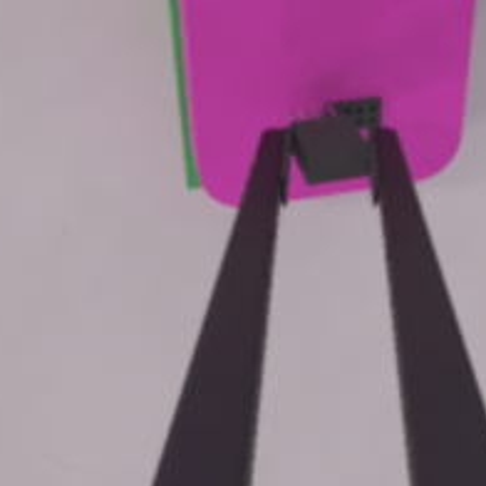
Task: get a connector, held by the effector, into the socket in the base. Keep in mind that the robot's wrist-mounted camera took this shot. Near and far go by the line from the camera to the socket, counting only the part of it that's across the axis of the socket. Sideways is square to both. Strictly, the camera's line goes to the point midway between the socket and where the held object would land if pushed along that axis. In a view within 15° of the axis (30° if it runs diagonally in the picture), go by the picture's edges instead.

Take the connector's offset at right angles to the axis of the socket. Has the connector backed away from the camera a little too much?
No
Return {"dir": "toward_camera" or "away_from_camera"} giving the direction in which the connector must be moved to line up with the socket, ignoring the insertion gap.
{"dir": "away_from_camera"}
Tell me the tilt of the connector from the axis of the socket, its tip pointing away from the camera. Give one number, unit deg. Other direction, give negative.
1
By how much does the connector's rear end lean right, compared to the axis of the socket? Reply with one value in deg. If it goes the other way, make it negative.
1
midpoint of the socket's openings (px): [353, 116]
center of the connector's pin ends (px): [309, 114]
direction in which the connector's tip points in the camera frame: [-0.25, -0.42, 0.87]
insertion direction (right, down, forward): [-0.23, -0.44, 0.87]
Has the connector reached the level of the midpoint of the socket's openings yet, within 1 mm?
yes
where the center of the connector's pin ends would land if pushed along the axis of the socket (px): [309, 114]
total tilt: 1°
